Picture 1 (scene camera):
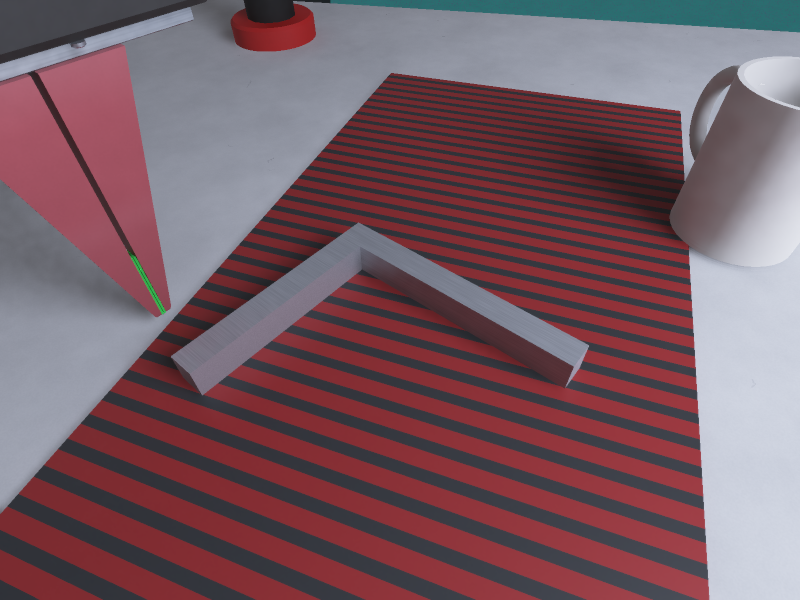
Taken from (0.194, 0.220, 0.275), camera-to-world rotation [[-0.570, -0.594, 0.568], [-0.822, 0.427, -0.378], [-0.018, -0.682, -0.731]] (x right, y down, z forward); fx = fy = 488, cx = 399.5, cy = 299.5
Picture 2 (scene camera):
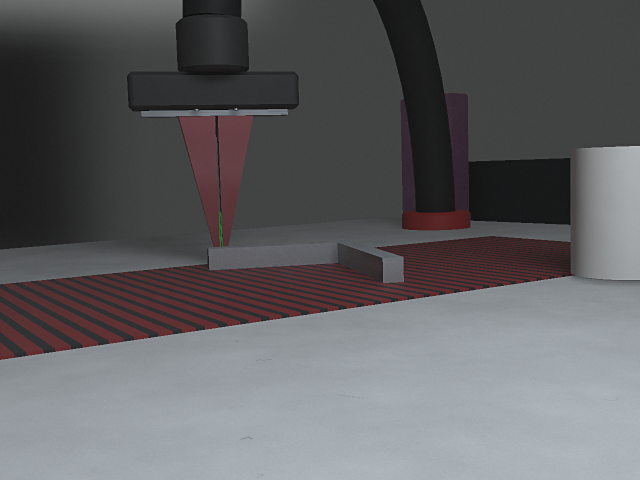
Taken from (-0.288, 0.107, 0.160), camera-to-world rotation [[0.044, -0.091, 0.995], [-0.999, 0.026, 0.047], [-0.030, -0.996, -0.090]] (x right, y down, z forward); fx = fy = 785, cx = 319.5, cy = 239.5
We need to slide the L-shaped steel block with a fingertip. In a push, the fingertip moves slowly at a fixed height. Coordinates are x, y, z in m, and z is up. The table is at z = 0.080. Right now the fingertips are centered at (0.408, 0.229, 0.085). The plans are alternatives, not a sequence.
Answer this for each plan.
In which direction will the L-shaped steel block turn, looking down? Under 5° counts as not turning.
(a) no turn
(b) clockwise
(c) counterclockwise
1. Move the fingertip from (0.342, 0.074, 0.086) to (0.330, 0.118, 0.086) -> b
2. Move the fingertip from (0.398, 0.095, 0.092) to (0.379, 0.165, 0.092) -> c
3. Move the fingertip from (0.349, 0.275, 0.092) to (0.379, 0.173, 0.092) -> b
